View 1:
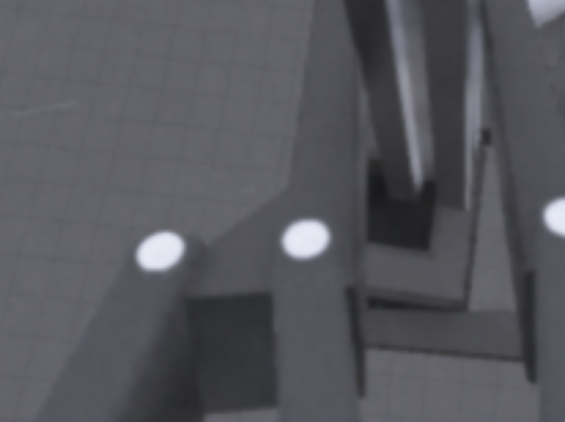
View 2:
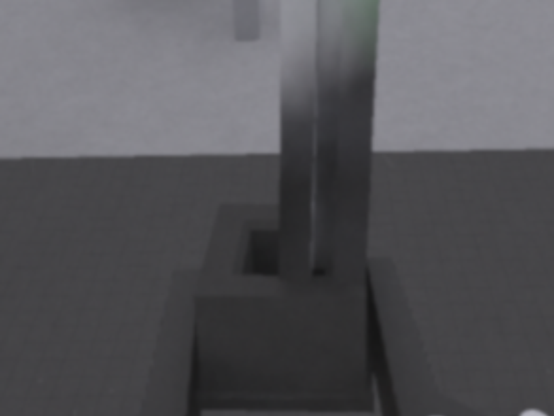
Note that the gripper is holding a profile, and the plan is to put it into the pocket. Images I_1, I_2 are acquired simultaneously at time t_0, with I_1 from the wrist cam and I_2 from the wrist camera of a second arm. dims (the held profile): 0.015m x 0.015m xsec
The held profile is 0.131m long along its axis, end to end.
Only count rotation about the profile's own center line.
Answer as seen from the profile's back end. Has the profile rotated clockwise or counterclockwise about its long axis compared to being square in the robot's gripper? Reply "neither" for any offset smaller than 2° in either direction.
clockwise
